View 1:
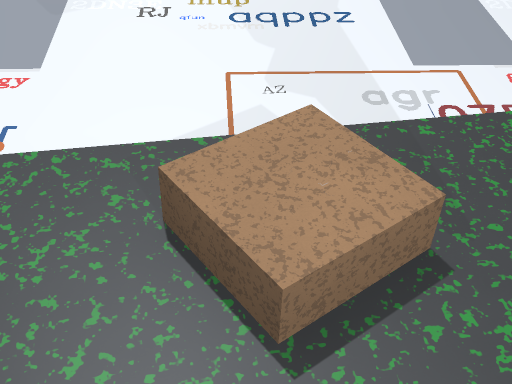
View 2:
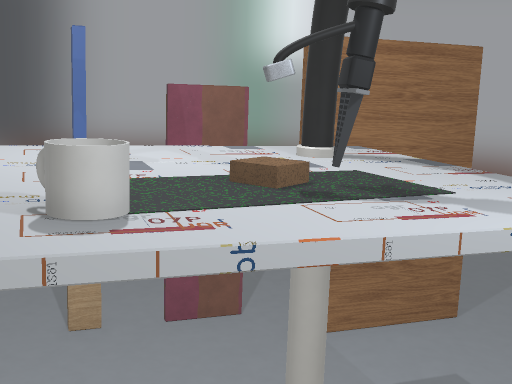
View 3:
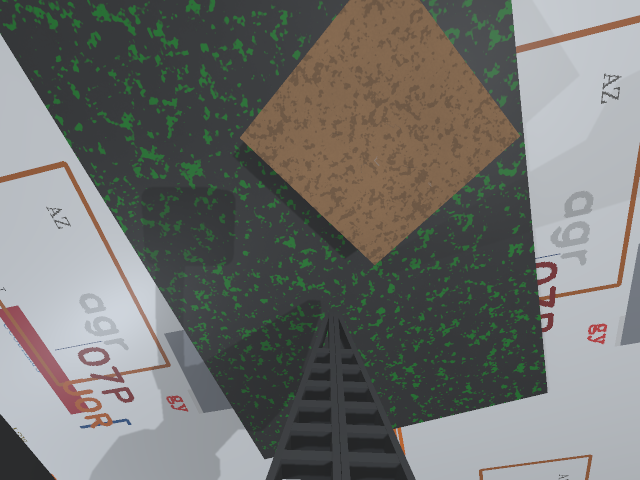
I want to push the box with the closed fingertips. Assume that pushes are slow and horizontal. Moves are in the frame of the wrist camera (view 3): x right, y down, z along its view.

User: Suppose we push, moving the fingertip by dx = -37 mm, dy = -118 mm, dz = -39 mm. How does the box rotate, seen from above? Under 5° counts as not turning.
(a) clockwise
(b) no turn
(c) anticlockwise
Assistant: a

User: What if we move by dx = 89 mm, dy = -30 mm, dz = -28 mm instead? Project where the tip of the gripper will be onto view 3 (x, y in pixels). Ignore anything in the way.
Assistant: [524, 273]

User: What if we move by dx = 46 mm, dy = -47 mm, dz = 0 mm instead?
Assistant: [411, 238]

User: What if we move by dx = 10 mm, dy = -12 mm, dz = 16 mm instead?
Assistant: [347, 291]
